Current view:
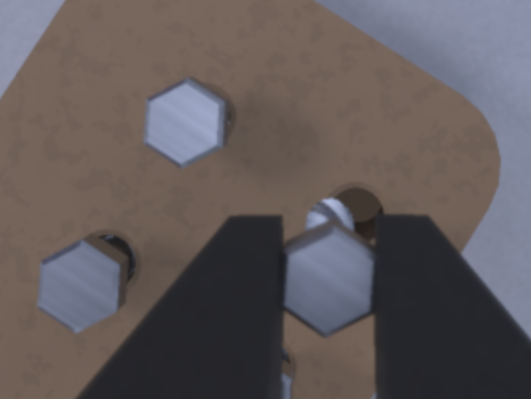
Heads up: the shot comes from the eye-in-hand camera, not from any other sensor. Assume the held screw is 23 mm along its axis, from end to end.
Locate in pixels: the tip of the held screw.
(329, 221)
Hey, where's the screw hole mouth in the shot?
(355, 217)
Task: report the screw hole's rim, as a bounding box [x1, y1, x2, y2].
[327, 188, 384, 245]
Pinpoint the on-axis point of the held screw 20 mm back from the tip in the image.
(329, 273)
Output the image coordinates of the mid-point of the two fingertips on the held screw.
(329, 247)
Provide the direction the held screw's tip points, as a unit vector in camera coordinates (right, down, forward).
[-0.03, 0.07, 1.00]
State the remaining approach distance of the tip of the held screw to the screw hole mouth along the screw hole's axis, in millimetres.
Unclear when looking along the axis: about 0 to 8 mm. A look from the side would settle it.
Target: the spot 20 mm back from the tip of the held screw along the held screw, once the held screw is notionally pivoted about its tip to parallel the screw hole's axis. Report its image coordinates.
(317, 267)
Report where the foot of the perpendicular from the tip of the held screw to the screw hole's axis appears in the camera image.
(355, 220)
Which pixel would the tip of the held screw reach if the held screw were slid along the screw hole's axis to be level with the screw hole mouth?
(330, 218)
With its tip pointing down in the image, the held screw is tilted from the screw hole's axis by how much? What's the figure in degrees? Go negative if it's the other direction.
-1
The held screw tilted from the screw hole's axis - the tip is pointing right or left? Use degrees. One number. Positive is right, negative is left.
-2
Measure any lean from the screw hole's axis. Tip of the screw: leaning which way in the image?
Left
